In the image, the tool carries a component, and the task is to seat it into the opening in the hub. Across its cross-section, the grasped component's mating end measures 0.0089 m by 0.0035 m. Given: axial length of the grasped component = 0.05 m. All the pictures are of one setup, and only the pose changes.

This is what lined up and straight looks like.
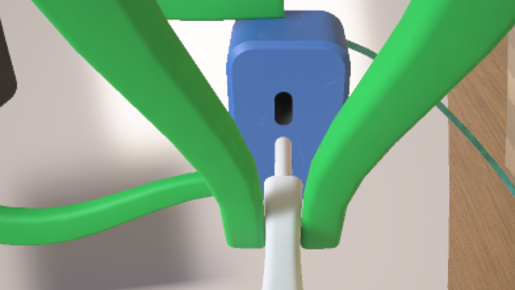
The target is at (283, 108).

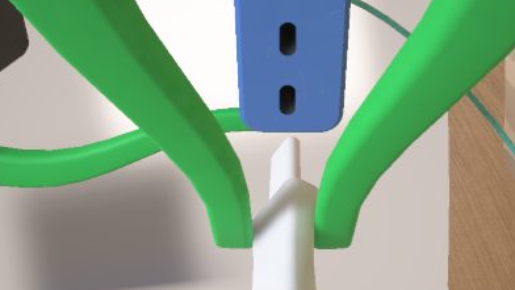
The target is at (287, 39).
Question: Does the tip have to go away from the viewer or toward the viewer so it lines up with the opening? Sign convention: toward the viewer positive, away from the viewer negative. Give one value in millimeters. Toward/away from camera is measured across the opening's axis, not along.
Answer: 10
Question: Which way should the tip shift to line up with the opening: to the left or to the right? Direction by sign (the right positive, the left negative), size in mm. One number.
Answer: 1
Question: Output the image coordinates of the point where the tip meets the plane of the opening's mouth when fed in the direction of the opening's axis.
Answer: (285, 71)
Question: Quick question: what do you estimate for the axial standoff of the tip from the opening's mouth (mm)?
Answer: 36

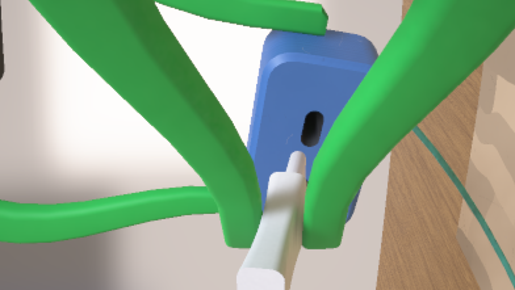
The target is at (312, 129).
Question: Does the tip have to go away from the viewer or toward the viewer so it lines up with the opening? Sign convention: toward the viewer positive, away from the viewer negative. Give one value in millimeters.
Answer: 5
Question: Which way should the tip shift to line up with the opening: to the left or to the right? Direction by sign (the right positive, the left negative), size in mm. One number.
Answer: 4
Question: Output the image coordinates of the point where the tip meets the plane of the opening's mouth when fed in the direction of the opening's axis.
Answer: (296, 146)
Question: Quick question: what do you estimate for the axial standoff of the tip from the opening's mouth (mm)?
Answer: 9
